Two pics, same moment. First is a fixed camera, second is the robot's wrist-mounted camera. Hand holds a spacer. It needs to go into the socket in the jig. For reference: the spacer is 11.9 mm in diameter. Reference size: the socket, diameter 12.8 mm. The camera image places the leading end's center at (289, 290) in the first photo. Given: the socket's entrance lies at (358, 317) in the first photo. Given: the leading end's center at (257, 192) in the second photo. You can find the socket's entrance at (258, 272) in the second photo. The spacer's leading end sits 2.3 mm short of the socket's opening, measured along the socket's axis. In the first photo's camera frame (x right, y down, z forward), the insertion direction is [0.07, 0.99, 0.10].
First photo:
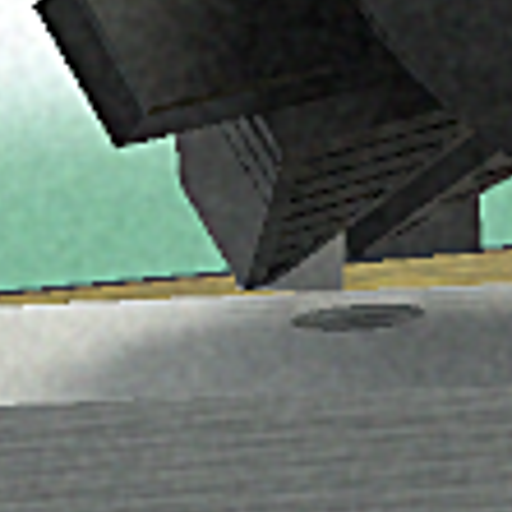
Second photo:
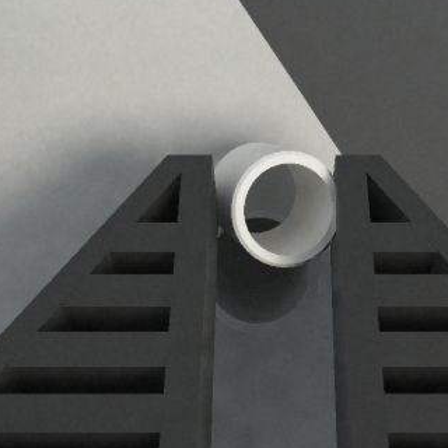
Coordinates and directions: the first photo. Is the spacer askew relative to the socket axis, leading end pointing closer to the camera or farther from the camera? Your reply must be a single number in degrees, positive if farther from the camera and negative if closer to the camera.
-9
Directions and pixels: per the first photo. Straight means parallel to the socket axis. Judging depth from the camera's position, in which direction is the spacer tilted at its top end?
Away from the camera's position
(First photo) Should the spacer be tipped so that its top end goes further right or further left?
left
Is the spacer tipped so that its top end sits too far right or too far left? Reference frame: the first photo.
right
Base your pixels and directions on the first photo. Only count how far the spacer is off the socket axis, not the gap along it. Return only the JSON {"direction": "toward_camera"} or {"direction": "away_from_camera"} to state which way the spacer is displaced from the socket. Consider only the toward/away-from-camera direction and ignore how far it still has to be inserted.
{"direction": "away_from_camera"}
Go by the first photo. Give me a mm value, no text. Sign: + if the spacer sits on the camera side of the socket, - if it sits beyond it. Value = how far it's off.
-6.7
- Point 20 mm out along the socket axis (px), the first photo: (345, 134)
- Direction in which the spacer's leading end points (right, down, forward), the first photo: [-0.03, 1.00, -0.06]
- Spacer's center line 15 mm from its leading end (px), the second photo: (287, 208)
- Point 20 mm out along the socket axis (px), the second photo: (264, 318)
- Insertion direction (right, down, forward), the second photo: [-0.04, 0.06, 1.00]
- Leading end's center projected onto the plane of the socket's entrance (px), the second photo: (257, 189)
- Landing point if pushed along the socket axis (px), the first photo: (291, 311)
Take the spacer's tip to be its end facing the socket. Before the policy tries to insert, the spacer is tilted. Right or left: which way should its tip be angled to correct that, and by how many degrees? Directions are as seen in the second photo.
Right, 11 degrees
